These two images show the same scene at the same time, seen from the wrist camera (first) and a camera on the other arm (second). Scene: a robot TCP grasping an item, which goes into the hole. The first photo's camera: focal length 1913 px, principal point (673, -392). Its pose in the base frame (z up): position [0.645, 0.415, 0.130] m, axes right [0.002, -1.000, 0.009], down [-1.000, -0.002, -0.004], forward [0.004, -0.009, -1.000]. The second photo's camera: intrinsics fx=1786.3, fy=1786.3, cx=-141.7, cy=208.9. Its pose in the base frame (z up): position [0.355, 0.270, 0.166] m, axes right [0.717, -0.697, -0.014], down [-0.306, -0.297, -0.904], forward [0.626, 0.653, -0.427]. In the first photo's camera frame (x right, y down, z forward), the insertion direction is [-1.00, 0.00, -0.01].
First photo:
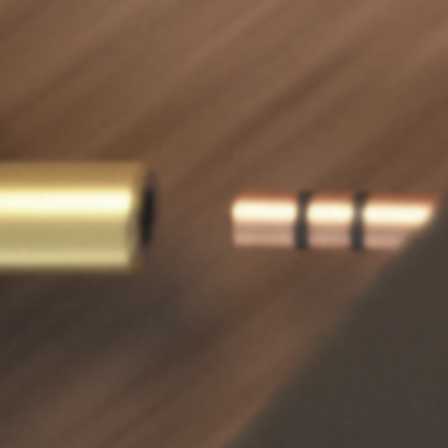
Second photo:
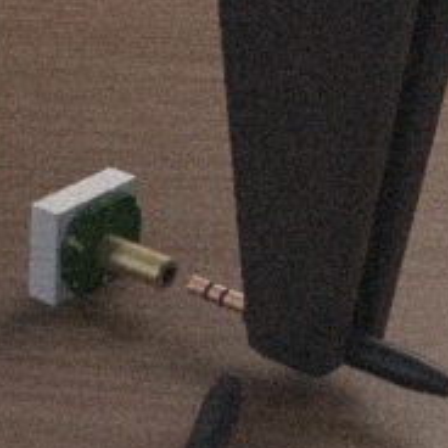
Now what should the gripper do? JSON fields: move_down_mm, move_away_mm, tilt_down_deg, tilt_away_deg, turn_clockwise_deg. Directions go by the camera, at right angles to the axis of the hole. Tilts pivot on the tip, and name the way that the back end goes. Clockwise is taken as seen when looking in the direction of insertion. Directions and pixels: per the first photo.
{"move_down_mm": -0.1, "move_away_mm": 0.1, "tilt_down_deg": -1, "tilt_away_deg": 0, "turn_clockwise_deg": 0}
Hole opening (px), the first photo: (146, 217)
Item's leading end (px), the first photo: (232, 218)
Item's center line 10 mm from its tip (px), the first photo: (390, 222)
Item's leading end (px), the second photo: (191, 284)
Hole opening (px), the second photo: (167, 275)
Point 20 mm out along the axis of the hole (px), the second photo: (256, 310)
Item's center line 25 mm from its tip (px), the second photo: (303, 328)
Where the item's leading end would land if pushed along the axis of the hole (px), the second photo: (167, 275)
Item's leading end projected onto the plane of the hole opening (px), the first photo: (146, 218)
